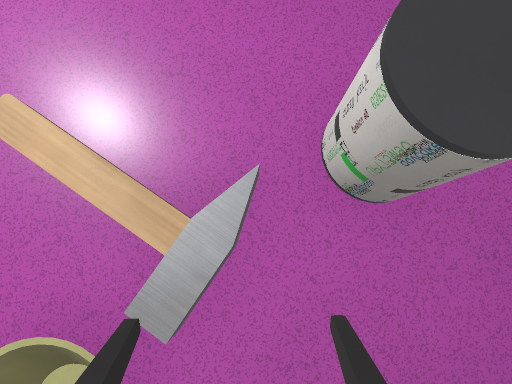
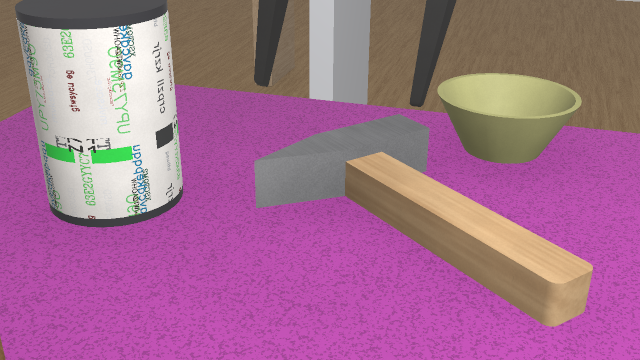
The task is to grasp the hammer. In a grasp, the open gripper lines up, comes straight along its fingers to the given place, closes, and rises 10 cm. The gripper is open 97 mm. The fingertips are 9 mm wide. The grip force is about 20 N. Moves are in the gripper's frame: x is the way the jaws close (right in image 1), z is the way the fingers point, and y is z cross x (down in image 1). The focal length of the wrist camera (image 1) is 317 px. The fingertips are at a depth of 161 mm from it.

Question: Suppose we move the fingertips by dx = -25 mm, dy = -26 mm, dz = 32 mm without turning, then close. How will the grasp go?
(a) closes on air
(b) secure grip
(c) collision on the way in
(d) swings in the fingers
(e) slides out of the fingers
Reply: e

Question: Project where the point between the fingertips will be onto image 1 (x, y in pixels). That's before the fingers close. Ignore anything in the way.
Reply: [192, 246]

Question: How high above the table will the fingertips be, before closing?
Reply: 26 mm

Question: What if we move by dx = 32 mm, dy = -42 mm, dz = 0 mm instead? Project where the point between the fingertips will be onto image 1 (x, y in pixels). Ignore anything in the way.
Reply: [300, 247]

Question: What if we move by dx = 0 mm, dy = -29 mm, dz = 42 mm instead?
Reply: [237, 232]

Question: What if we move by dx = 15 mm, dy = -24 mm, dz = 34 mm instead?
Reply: [262, 246]

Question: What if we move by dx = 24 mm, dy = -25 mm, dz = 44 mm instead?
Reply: [277, 237]

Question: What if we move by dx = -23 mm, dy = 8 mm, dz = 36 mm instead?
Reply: [201, 292]
